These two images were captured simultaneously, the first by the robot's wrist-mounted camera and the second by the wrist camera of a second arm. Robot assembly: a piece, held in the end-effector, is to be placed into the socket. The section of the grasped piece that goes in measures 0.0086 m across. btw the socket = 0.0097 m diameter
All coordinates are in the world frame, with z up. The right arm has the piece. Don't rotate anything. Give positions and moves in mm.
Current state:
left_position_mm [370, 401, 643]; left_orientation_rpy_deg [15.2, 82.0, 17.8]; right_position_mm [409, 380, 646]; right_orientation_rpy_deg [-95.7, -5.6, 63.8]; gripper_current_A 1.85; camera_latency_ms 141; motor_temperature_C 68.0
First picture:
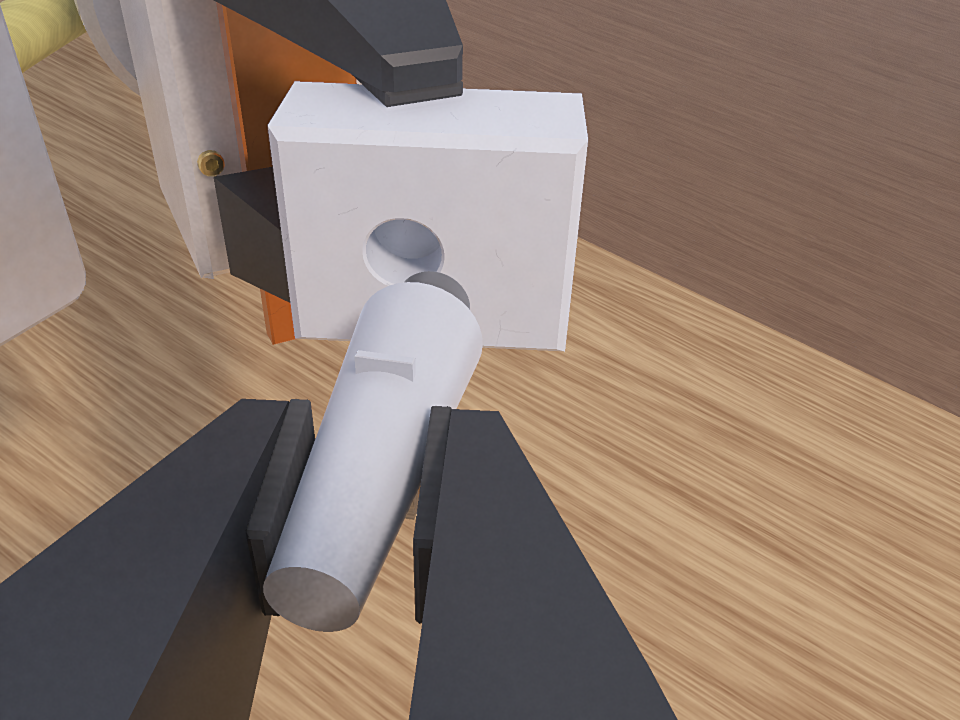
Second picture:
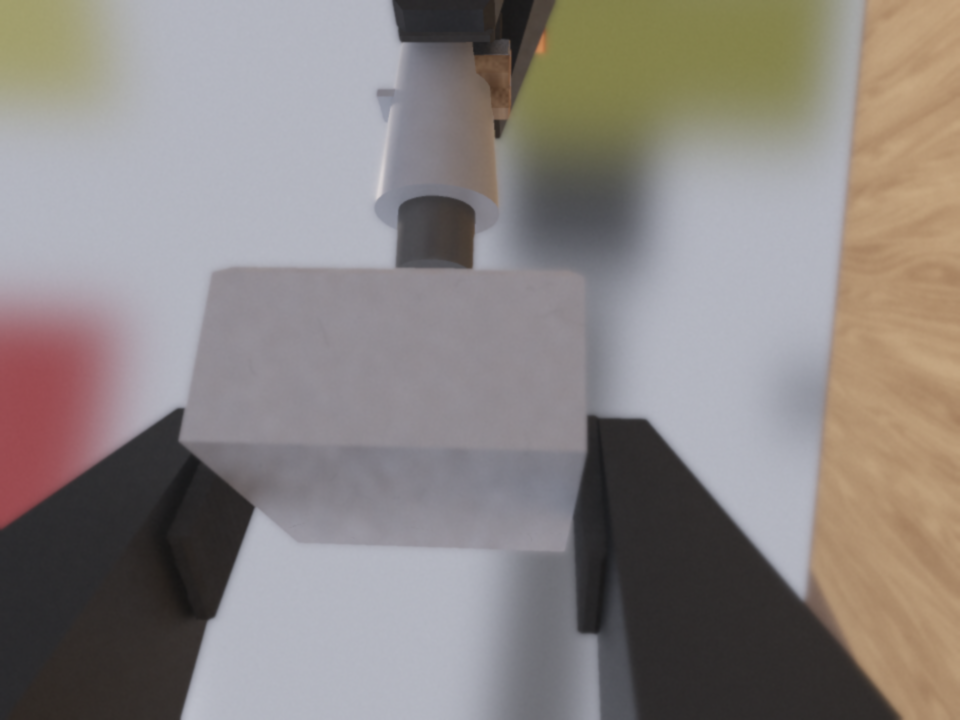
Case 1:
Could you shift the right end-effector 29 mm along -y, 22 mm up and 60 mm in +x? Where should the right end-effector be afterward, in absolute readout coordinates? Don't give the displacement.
[469, 351, 668]
